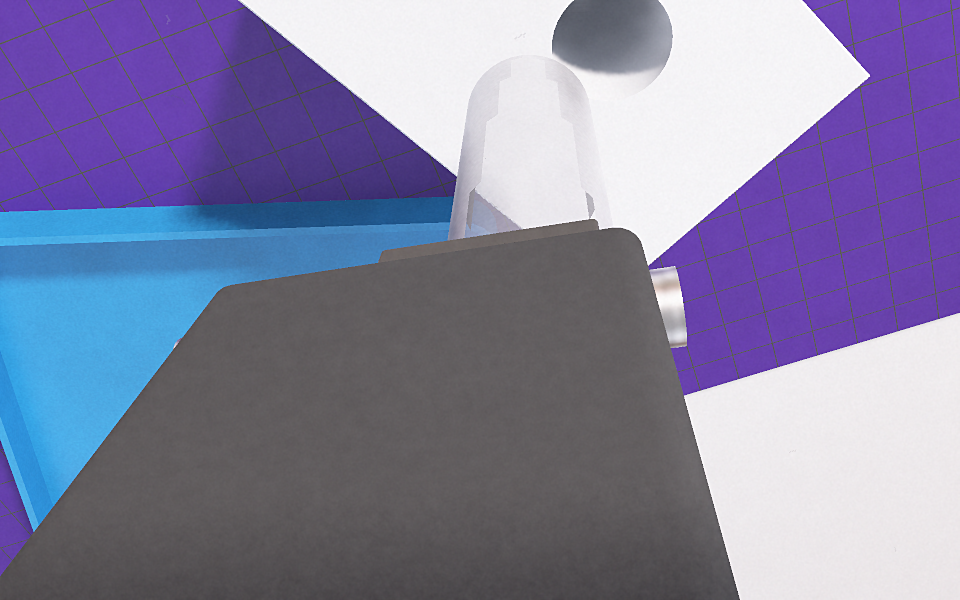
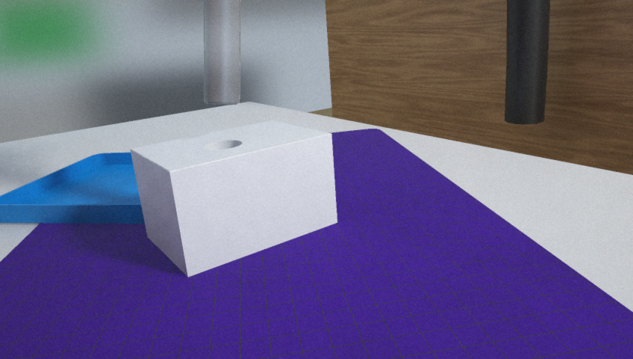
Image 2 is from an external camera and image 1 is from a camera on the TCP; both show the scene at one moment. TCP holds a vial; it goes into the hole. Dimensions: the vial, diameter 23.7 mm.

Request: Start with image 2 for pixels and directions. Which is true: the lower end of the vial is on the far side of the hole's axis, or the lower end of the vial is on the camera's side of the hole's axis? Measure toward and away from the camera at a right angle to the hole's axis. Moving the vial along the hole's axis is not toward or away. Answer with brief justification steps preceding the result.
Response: Image 2: leading end at (222, 103), hole at (222, 144)
Image 1: leading end at (528, 114), hole at (612, 44)
Let g be the gap along the axis, d the offset away from image 2's camera, and s the offset to the right in image 2
s ≈ 3.3 mm
In image 2 it looks 28.0 mm out along the axis: 0.98 g + 0.22 d = 28.0
In image 1 it looks -19.7 mm across the axis (right is positive): -1.0 d + 0.05 s = -19.7
Solving: g = 24.1 mm, d = 19.9 mm
Answer: far side

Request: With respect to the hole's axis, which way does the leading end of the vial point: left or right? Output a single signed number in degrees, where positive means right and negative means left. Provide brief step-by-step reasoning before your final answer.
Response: Leading end at (222, 103)
50 mm back along its center line: (222, 26)
If it were straight, that would be at (211, 26)
The difference has a component of 10.5 px right
At about 1.56 px/mm, that's 10.5 / 1.56 = 6.7 mm
Its rear end leans asin(6.7 / 50) = 8° that way, so its leading end points left
Answer: -8

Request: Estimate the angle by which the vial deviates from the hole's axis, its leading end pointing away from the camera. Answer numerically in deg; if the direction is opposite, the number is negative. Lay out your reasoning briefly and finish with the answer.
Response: If it were straight, the vial would be seen about 82° from end-on
It's seen about 84° from end-on
Its rear end leans 84 - 82 = 2° away from the camera, so its leading end points towards the camera
Answer: -2

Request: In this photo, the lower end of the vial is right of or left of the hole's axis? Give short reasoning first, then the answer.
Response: Leading end at (222, 103), hole at (222, 144)
Gap along the axis ≈ 24.2 mm
Pushed straight in, it lands at (226, 138)
Its miss has a component of 5.0 px right
Scale that way ≈ 1.5 px/mm
Offset = 5.0 / 1.5 = 3.3 mm
Answer: right
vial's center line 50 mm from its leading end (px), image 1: (530, 217)
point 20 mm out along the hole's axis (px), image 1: (628, 80)
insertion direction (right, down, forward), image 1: [-0.06, -0.56, 0.83]
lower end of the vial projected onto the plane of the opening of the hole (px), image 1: (518, 67)
